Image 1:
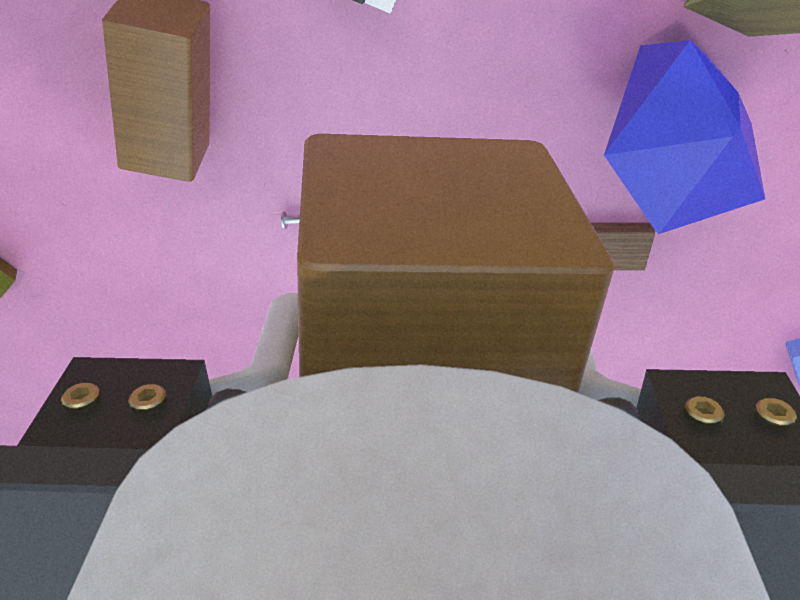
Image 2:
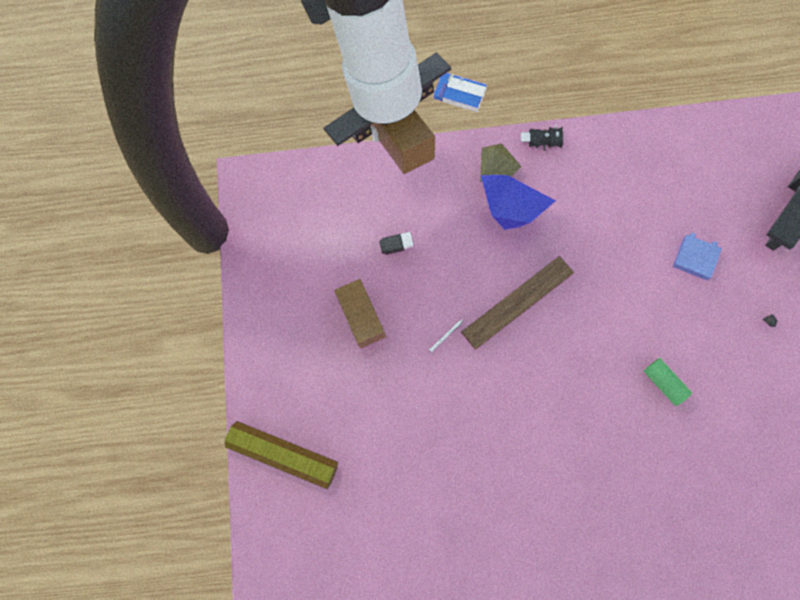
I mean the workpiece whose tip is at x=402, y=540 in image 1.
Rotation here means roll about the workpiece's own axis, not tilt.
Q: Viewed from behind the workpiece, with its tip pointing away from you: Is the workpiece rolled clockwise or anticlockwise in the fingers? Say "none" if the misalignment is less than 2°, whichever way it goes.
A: Anticlockwise

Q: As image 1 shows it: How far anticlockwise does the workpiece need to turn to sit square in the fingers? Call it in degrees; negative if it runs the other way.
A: -7

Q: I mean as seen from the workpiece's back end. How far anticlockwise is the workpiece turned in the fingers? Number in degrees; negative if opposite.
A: 7
